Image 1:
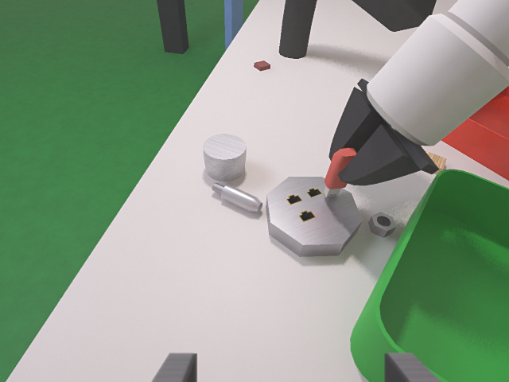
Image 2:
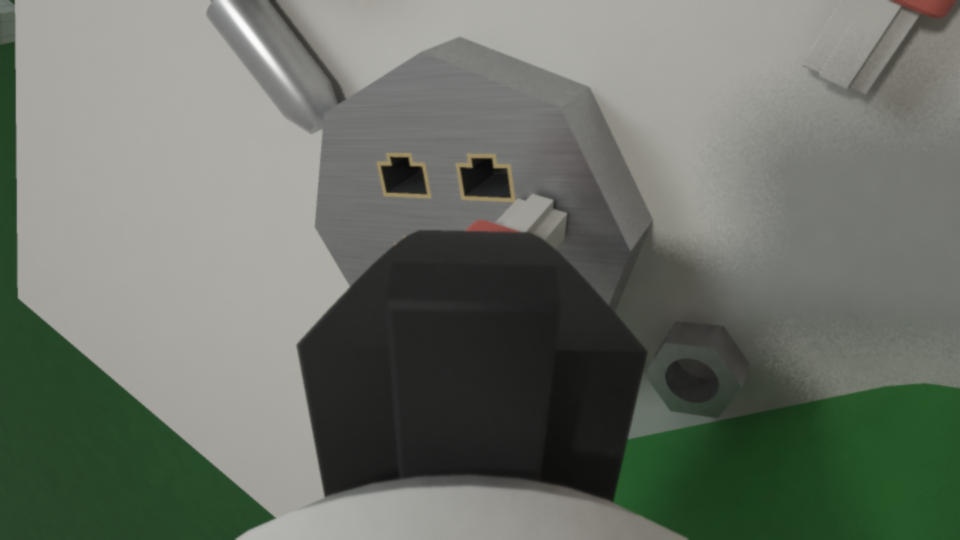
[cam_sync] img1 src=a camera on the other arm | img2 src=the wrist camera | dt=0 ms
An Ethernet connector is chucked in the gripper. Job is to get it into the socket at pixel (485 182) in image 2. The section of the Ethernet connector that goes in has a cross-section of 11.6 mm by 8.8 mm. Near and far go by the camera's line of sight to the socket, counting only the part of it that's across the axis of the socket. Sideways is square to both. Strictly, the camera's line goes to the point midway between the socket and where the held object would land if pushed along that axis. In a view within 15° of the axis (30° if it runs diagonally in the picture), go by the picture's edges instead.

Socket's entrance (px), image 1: (314, 193)
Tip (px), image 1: (330, 194)
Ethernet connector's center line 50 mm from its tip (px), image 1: (346, 155)
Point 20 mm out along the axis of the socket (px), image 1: (318, 177)
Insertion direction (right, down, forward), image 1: [-0.06, 0.71, 0.70]
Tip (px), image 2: (541, 217)
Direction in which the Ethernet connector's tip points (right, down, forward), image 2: [0.47, -0.53, 0.70]
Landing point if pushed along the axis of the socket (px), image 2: (542, 217)
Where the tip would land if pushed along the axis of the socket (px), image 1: (330, 194)
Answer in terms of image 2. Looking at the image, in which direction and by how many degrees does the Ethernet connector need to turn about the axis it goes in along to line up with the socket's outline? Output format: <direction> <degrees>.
counterclockwise 14
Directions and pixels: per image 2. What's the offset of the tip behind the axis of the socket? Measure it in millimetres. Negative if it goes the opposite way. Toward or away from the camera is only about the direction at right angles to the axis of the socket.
-5.6
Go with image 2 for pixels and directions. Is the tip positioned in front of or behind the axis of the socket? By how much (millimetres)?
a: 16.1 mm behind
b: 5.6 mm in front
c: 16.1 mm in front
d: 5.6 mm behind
b
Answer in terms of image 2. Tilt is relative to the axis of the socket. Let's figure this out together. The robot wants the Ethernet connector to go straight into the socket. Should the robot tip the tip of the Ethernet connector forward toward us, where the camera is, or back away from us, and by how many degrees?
Back away from us, 5 degrees.
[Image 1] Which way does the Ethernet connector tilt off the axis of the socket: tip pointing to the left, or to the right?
Left
